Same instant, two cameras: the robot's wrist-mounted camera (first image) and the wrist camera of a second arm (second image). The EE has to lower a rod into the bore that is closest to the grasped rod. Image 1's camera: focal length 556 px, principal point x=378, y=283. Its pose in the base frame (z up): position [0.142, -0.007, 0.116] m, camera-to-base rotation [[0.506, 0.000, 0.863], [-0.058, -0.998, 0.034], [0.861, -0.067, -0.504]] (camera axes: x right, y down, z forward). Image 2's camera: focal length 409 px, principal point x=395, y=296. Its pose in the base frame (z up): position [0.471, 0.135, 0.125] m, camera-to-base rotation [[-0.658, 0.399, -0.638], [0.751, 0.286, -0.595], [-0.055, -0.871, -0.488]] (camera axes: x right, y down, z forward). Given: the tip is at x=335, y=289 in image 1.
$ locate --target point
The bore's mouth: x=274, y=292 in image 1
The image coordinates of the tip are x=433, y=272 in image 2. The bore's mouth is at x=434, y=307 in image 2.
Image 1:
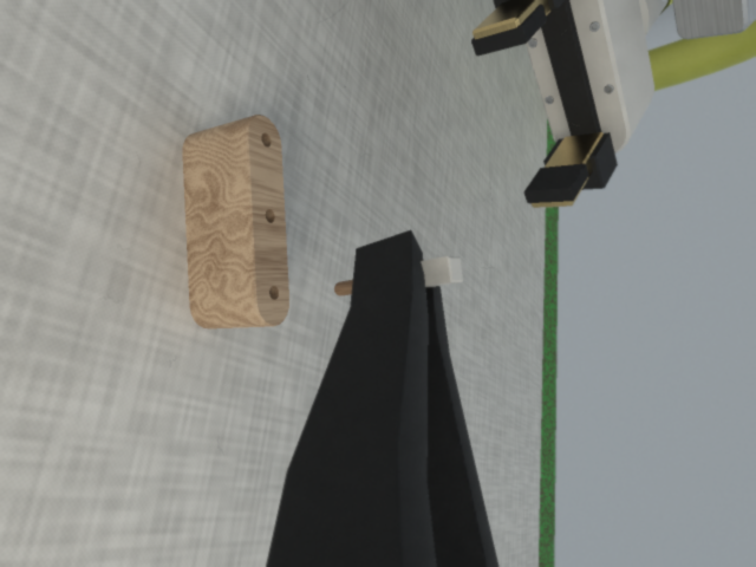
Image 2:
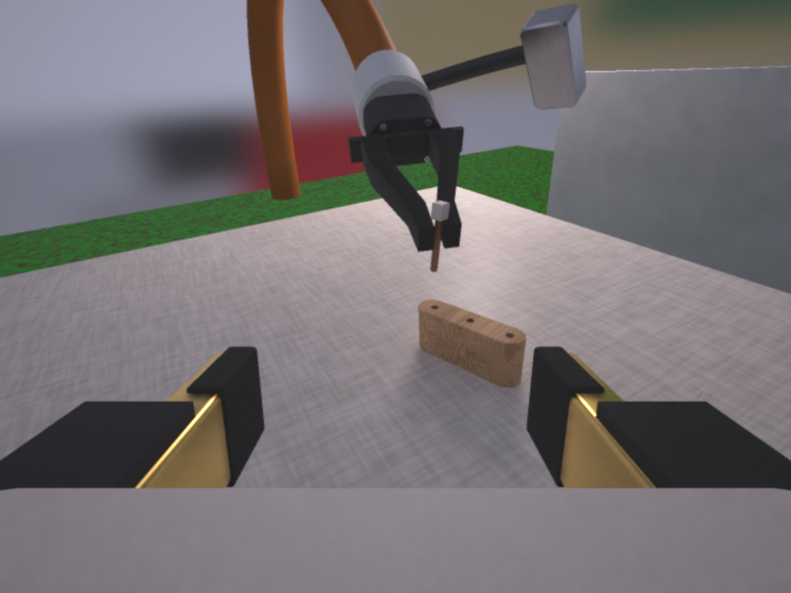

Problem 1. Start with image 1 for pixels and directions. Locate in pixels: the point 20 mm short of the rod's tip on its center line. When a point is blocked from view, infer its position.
x=386, y=281
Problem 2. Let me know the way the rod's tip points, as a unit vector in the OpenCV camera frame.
[-0.81, 0.14, 0.57]
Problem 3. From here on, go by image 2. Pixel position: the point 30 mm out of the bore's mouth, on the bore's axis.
x=434, y=265
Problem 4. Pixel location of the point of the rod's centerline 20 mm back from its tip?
x=436, y=241
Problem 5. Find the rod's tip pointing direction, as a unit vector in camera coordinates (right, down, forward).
[-0.05, 0.88, 0.48]
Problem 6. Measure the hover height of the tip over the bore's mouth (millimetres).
25.4
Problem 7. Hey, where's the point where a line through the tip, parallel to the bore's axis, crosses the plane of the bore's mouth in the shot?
x=433, y=307
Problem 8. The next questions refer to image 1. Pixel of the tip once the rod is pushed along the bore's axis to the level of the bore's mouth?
x=274, y=294
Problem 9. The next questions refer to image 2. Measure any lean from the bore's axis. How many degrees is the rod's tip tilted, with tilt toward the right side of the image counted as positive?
-6°
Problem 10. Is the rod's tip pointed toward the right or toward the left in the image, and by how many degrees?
Toward the left, 6°
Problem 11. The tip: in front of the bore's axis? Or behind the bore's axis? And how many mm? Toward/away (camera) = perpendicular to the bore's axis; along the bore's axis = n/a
0.1 mm behind
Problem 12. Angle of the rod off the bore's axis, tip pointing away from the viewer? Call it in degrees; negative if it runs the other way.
-1
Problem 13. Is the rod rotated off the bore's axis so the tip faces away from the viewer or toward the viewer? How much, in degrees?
1° toward
